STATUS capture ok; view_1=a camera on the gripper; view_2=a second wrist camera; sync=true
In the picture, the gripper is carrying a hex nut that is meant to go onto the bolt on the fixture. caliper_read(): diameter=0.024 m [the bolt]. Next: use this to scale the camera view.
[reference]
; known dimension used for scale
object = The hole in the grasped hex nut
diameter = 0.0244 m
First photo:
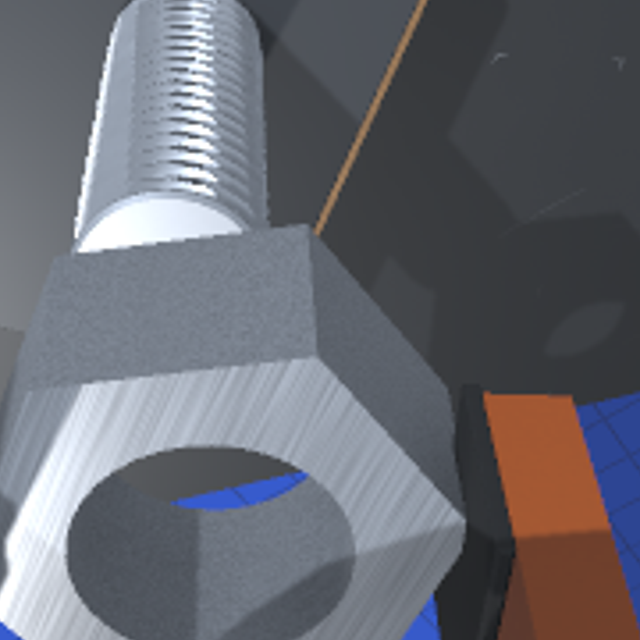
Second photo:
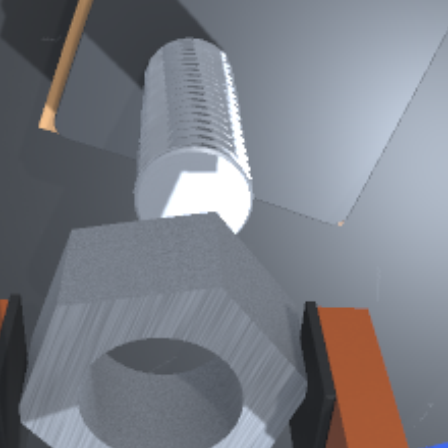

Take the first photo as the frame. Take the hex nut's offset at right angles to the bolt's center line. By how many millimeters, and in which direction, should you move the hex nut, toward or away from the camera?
5.1 mm away from the camera
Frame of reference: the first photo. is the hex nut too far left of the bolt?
no
